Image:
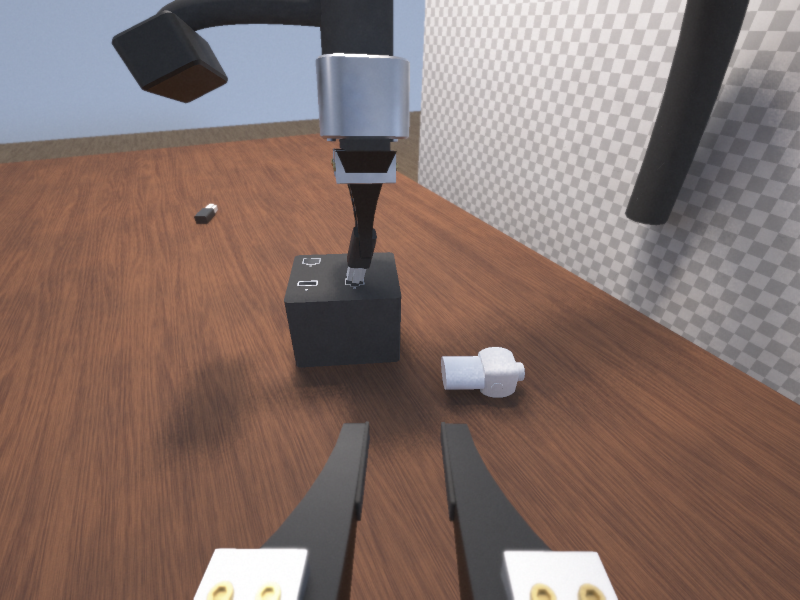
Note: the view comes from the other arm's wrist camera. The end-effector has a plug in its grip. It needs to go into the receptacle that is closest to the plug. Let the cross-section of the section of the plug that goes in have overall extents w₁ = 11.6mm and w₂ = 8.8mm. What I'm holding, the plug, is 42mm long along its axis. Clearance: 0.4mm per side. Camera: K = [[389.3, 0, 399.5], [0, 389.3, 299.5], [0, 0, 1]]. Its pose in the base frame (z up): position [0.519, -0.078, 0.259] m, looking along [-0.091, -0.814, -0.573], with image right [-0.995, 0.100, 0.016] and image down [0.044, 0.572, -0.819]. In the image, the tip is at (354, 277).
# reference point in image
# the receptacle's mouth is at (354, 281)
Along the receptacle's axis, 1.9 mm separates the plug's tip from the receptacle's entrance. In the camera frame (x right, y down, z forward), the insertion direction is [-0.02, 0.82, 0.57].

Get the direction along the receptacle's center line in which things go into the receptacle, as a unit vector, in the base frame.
[0.00, 0.00, -1.00]
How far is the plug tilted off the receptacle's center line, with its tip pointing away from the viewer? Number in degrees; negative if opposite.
14
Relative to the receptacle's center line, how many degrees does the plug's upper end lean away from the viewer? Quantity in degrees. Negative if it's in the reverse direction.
-14
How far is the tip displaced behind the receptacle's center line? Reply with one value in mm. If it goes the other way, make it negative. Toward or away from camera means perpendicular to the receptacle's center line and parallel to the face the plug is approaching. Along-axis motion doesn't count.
2
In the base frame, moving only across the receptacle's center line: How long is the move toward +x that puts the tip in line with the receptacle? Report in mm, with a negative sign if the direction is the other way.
0
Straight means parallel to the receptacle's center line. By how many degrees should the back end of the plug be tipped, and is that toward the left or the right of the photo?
11°, toward the left.
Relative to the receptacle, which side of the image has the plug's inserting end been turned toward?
Left
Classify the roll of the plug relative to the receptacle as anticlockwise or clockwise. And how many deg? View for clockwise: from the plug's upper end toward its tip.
Unclear from this view: probably between 13 degrees clockwise and 15 degrees anticlockwise. A closer look or another angle would help.
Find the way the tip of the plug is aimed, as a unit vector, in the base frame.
[0.20, -0.23, -0.95]
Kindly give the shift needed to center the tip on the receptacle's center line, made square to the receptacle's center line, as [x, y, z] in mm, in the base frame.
[0.1, 1.9, 0.0]
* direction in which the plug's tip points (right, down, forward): [-0.24, 0.66, 0.71]
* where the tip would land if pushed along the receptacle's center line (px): (354, 280)
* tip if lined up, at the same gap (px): (354, 279)
